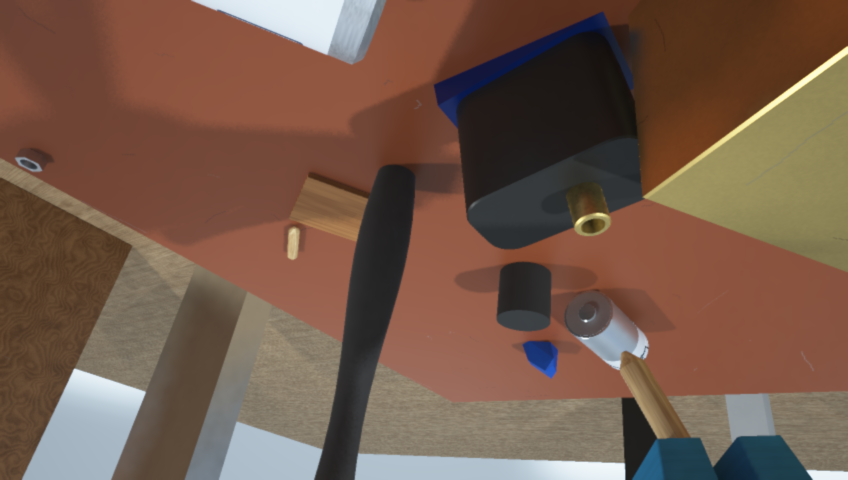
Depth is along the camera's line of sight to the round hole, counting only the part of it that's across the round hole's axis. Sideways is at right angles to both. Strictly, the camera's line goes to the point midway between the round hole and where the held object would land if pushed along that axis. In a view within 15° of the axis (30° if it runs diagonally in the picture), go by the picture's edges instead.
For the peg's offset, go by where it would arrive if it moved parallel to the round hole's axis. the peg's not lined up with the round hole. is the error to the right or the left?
to the left
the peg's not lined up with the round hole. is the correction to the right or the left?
to the right
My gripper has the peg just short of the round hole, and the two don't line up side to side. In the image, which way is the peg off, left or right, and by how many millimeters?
Left, 1 mm
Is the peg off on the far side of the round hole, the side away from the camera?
Yes
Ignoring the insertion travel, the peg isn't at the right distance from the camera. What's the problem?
It's too far from the camera.
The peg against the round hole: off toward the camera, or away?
away
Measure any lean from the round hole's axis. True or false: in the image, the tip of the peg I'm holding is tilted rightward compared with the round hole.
False
